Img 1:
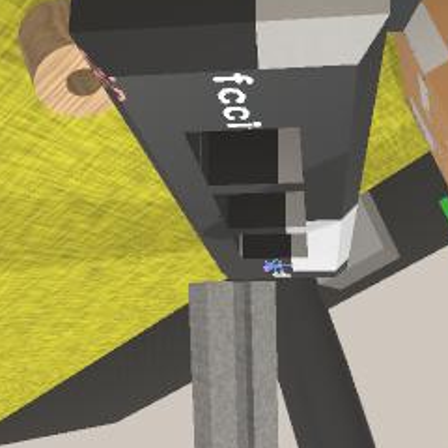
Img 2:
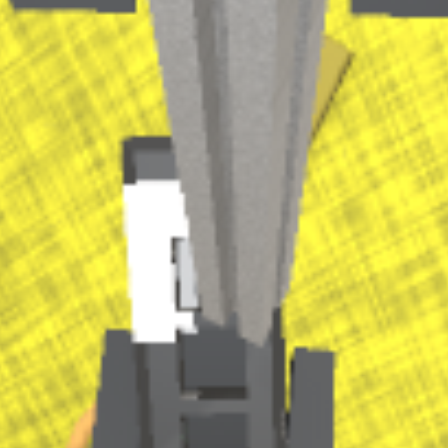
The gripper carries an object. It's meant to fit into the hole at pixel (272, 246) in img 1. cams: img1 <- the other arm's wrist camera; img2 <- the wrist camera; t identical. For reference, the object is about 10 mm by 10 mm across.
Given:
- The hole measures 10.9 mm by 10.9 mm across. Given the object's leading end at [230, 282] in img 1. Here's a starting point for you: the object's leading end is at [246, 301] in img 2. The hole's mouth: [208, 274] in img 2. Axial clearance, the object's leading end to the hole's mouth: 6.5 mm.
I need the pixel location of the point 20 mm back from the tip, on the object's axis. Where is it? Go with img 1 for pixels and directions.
[234, 416]
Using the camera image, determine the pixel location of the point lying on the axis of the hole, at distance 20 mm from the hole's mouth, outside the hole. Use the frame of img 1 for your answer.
[271, 376]
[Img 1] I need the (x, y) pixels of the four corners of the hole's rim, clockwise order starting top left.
[231, 234], [306, 232], [308, 257], [242, 259]
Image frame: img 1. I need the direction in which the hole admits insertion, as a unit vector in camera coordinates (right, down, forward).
[0.00, -0.99, 0.14]
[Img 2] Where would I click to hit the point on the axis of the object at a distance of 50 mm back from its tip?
[245, 194]
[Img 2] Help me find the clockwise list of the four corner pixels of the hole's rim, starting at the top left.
[170, 236], [242, 235], [244, 311], [175, 312]
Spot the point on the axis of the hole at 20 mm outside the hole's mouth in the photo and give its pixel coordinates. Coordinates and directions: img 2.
[205, 276]
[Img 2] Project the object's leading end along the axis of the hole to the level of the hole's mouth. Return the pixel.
[246, 299]
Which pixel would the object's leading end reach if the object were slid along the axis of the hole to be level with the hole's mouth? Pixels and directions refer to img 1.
[231, 239]
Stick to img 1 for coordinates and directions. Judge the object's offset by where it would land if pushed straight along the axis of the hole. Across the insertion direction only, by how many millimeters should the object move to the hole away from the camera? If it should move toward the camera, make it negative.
+3.0 mm
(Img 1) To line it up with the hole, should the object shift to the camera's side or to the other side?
the other side
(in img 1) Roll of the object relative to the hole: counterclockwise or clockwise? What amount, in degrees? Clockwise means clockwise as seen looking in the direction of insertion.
clockwise, 28 degrees
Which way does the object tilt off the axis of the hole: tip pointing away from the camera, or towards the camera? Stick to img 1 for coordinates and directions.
towards
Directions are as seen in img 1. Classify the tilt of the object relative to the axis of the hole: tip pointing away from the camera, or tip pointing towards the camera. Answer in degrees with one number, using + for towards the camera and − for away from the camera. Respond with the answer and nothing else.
15
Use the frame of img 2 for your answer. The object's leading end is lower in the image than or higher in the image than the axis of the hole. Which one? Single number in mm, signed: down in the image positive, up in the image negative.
3.7
